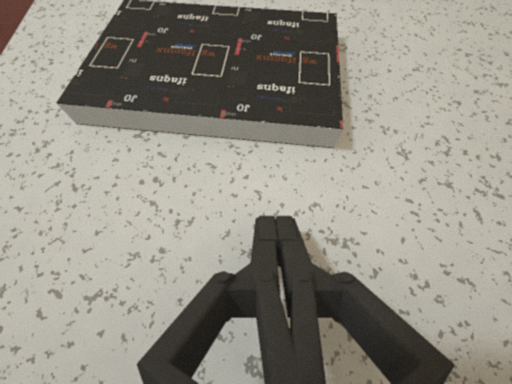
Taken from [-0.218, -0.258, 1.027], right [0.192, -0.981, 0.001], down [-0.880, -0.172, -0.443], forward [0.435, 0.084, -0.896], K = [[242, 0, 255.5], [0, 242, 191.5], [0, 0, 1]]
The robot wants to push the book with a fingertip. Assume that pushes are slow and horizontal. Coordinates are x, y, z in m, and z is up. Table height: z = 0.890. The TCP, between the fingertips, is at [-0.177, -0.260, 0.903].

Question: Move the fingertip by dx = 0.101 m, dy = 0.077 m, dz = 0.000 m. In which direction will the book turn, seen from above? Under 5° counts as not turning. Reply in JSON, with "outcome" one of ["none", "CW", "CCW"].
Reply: {"outcome": "CW"}
